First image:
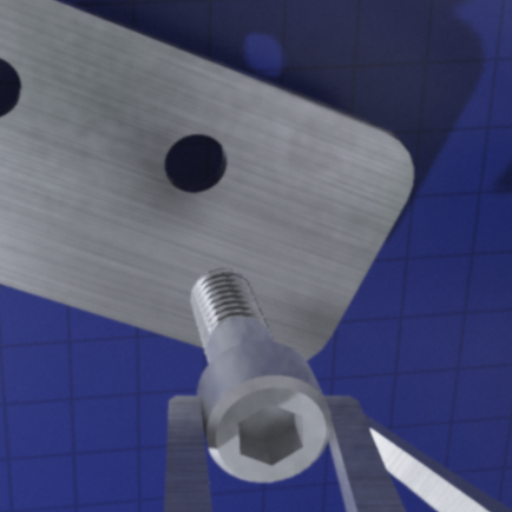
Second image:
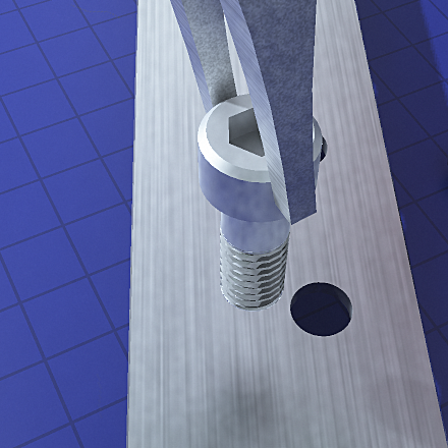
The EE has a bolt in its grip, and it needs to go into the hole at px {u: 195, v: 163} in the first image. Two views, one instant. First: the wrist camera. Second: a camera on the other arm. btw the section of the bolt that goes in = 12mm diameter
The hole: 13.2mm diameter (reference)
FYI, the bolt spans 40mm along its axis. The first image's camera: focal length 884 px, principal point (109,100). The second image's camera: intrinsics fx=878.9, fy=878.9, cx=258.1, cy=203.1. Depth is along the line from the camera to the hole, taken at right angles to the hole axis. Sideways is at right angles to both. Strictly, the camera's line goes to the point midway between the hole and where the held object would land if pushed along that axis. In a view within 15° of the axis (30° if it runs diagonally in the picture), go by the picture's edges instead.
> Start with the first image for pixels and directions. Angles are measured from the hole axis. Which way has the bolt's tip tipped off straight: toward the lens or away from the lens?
Away from the lens, by 2°.
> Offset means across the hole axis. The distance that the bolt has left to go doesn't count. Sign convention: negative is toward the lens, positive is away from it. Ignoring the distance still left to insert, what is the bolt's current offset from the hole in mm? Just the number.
16.5
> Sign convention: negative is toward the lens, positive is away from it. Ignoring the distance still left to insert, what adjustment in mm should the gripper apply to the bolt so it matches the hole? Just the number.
-16.5
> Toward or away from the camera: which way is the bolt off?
Away from the camera
